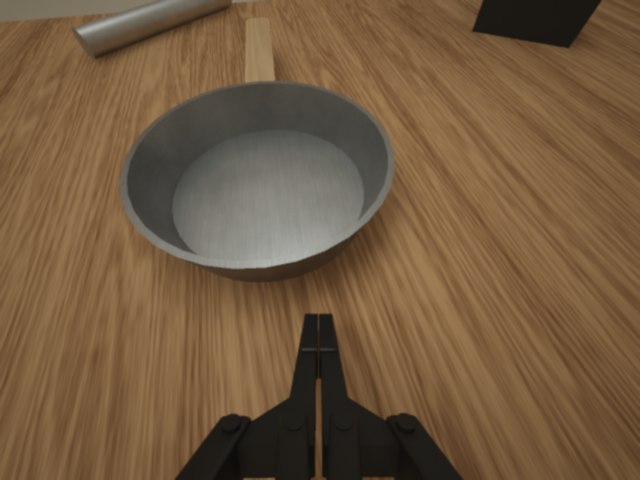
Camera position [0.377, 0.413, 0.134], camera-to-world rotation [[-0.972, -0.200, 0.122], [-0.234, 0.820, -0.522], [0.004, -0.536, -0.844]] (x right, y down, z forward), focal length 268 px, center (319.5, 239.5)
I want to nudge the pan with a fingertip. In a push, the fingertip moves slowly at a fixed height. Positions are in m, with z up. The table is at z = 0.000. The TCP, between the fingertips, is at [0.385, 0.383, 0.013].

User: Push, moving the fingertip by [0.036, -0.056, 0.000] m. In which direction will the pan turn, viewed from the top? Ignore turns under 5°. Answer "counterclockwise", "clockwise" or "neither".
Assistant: neither

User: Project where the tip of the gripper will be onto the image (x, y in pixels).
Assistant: [280, 213]

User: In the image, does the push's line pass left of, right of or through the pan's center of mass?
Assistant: Through it

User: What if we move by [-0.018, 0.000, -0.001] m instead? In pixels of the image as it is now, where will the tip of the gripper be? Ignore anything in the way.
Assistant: [357, 336]
